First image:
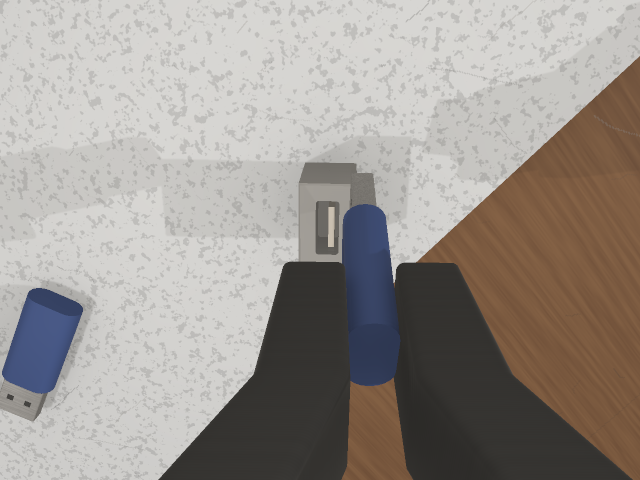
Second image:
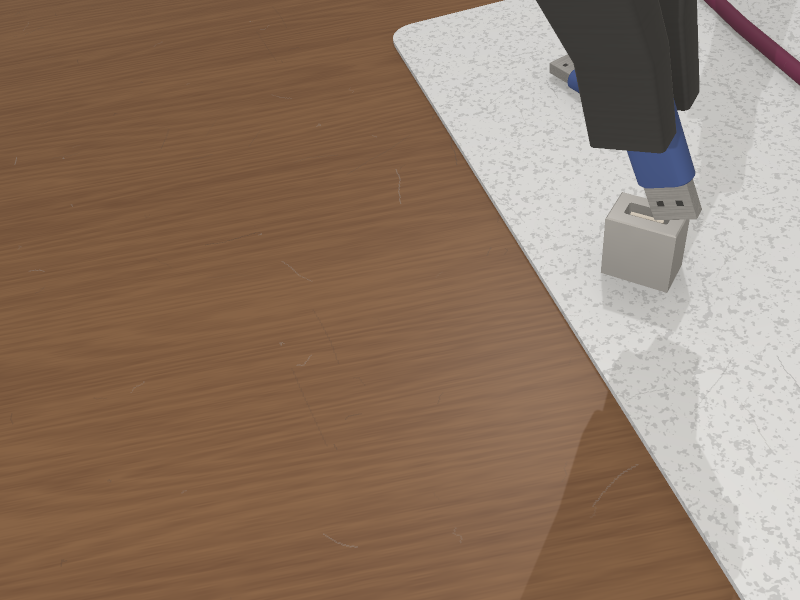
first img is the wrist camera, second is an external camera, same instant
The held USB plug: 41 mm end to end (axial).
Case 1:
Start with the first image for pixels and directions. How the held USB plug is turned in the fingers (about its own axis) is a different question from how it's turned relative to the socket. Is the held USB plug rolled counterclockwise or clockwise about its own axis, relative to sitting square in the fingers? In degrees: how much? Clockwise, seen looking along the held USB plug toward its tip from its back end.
0°

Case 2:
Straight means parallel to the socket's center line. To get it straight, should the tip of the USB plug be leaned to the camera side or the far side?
Lean it 21° to the far side.

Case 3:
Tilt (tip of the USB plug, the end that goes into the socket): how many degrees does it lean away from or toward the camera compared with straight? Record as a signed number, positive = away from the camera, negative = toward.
-21°

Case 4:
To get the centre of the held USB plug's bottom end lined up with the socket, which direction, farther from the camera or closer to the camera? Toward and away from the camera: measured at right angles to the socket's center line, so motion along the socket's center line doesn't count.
Farther

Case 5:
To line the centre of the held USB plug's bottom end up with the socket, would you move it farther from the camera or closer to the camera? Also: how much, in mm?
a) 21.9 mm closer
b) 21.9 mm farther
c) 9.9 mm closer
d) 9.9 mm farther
d

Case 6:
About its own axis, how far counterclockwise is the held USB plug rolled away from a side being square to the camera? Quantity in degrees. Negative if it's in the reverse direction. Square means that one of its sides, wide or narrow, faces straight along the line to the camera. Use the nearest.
-6

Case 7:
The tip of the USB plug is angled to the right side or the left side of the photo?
It is angled to the left side.

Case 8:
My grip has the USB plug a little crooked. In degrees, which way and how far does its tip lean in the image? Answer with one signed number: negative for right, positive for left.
2°

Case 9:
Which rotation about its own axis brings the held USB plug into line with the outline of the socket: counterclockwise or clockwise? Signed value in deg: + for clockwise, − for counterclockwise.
0

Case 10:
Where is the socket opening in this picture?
(327, 228)

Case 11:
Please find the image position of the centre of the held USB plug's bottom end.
(360, 196)

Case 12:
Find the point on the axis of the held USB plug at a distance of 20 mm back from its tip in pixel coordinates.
(365, 263)

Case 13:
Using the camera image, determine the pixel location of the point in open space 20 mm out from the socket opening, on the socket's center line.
(323, 261)

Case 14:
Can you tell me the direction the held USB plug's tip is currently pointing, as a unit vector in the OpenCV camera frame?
[0.01, -0.66, 0.76]

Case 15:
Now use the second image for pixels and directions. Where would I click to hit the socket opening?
(648, 213)

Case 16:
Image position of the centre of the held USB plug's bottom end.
(678, 215)

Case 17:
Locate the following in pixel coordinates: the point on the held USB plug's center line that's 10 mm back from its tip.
(668, 185)

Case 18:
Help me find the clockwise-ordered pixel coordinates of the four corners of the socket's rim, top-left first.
(630, 202), (673, 213), (667, 224), (623, 213)

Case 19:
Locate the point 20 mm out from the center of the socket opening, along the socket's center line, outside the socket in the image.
(655, 156)

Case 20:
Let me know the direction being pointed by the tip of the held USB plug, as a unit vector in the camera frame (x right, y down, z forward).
[0.42, 0.73, 0.53]

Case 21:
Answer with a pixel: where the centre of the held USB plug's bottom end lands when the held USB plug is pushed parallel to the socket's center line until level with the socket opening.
(674, 238)

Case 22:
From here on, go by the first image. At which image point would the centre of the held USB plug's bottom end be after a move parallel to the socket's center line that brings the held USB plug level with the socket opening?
(359, 186)
